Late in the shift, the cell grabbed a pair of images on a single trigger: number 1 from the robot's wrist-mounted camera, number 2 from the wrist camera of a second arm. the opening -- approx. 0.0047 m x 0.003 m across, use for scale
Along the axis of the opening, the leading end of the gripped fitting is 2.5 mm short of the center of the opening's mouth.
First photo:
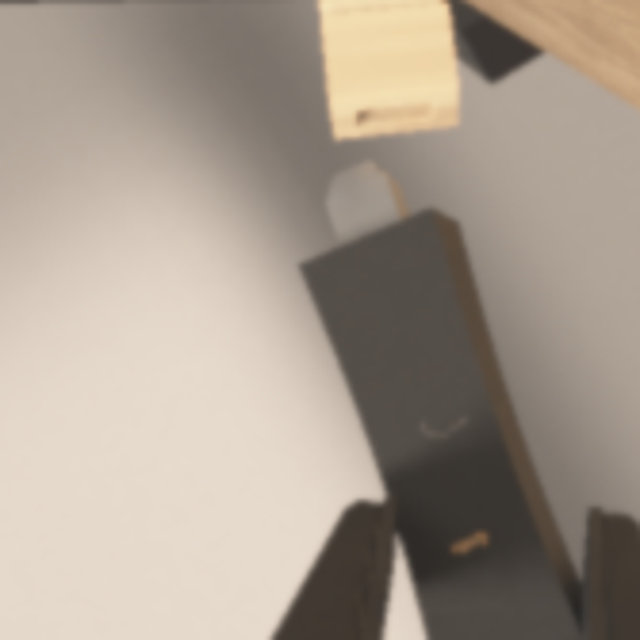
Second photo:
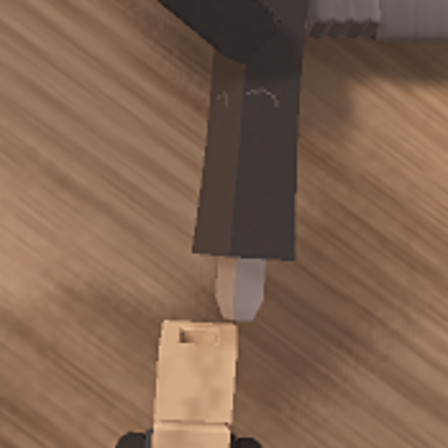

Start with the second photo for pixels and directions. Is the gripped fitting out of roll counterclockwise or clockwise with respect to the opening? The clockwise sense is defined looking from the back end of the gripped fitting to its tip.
Counterclockwise

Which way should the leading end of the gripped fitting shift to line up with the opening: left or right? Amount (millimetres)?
Left, 3 mm

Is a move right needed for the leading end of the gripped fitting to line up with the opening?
No

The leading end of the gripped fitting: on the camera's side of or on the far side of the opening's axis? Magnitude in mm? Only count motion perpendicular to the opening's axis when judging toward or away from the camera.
Camera's side, 3 mm

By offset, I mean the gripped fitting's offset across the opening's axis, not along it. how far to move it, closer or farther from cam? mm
farther, 3 mm

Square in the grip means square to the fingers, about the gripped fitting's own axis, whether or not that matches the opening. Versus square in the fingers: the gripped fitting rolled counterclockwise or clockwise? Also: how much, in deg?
Counterclockwise, 18°

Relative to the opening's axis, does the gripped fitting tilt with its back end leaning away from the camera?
Yes

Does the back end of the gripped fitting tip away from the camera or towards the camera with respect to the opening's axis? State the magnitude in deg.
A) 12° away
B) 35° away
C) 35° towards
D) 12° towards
A
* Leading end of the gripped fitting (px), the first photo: (355, 170)
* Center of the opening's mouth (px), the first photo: (395, 115)
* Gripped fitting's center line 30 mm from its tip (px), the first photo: (502, 602)
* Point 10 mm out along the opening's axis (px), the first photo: (411, 259)
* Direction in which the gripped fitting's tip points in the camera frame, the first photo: [-0.36, -0.88, 0.31]
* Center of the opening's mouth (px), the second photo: (199, 335)
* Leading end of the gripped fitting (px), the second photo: (237, 319)
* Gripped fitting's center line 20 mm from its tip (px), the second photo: (254, 87)
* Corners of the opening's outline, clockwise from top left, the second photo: (182, 326), (216, 328), (215, 344), (181, 342)
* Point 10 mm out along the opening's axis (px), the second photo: (207, 223)
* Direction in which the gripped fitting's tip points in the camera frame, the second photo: [-0.07, 0.99, -0.09]
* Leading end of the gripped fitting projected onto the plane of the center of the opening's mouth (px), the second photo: (235, 347)
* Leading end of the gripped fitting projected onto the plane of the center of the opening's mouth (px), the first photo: (351, 136)
